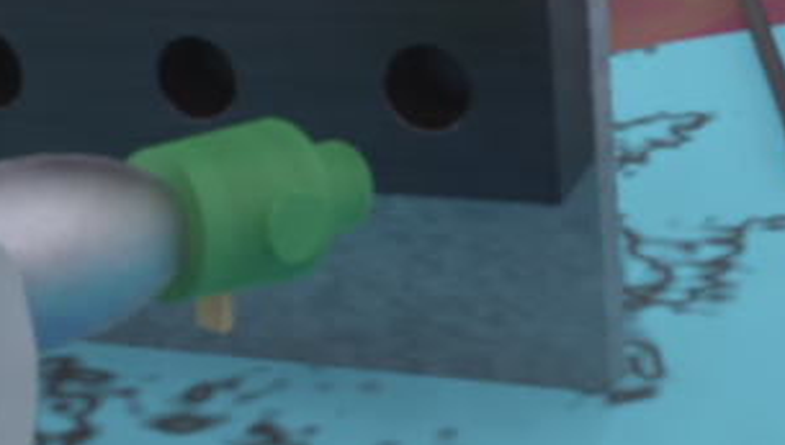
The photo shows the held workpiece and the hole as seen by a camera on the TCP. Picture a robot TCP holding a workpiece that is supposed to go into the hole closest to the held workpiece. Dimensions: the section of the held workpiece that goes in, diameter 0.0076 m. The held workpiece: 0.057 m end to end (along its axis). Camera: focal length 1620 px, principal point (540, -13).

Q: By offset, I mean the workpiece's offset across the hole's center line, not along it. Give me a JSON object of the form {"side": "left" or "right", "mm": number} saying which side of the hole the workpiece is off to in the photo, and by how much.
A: {"side": "left", "mm": 1}
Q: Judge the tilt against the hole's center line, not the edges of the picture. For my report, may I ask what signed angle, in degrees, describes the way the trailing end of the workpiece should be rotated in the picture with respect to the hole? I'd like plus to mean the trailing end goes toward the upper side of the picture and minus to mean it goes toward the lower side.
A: -8°
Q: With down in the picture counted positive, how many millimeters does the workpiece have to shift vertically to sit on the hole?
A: -2 mm
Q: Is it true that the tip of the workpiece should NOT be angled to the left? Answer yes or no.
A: no
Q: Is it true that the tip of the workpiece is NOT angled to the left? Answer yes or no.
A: yes
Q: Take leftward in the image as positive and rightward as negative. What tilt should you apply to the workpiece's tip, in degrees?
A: 24°
